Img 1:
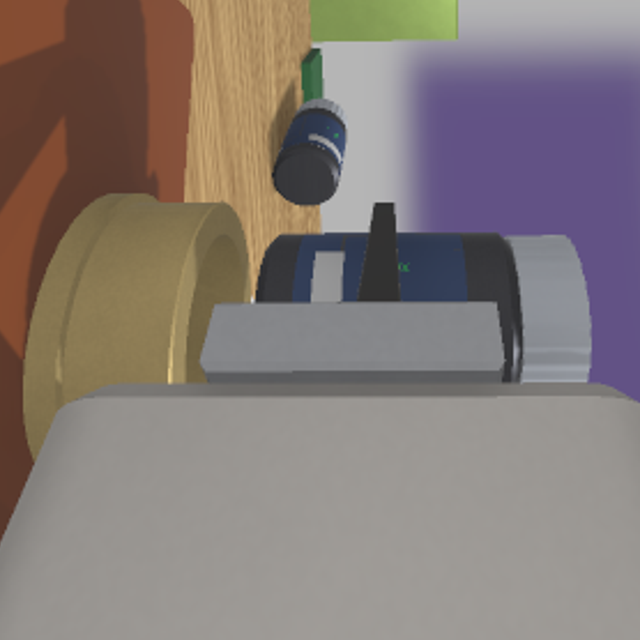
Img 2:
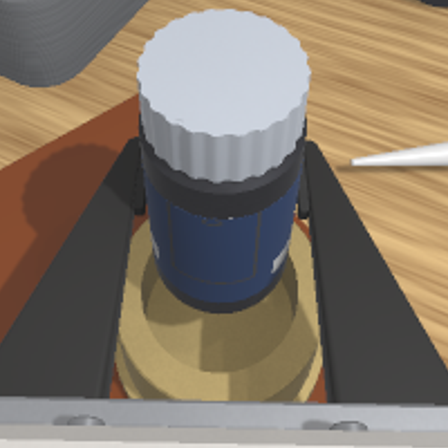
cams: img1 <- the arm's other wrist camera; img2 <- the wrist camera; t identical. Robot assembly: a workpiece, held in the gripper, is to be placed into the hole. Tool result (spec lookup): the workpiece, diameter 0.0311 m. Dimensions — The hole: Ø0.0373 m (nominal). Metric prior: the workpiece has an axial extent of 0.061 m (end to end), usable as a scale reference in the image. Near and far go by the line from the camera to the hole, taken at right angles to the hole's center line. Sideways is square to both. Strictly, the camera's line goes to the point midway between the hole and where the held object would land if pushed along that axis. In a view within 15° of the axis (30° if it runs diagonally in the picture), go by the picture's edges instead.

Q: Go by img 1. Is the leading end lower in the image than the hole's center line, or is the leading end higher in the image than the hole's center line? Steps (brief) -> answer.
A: Leading end at [269, 311], hole at [219, 330]
Gap along the axis ≈ 9.5 mm
Pushed straight in, it lands at [223, 312]
Its miss has a component of 17.9 px toward the top of the picture
Scale that way ≈ 5.3 px/mm
Offset = 17.9 / 5.3 = 3.4 mm
So: higher

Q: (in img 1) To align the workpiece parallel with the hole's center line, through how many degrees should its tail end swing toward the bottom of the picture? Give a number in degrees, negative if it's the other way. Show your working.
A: Leading end at [269, 311]
50 mm back along its center line: [515, 310]
If it were straight, that would be at [515, 310]
The difference has a component of 0.0 px toward the top of the picture
At about 5.27 px/mm, that's 0.0 / 5.27 = 0.0 mm
Its tail end leans asin(0.0 / 50) = 0° that way
So: 0

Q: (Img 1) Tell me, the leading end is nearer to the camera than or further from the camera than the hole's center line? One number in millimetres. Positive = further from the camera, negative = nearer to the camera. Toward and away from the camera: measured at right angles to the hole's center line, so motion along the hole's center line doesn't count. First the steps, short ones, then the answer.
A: Img 1: leading end at [269, 311], hole at [219, 330]
Img 2: leading end at [220, 247], hole at [219, 283]
Let g be the gap along the axis, d the offset away from img 1's camera, and s the offset downward in img 1
s ≈ -3.4 mm
In img 1 it looks 9.7 mm out along the axis: 0.96 g + 0.28 d = 9.7
In img 2 it looks 0.0 mm across the axis (right is positive): 0.85 d + 0.53 s = 0.0
Solving: g = 9.5 mm, d = 2.1 mm
So: 2.1

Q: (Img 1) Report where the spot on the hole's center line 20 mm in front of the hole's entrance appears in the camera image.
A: [319, 329]

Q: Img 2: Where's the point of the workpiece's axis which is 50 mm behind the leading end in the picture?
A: [223, 106]

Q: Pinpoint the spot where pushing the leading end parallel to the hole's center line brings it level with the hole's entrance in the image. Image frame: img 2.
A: [220, 267]
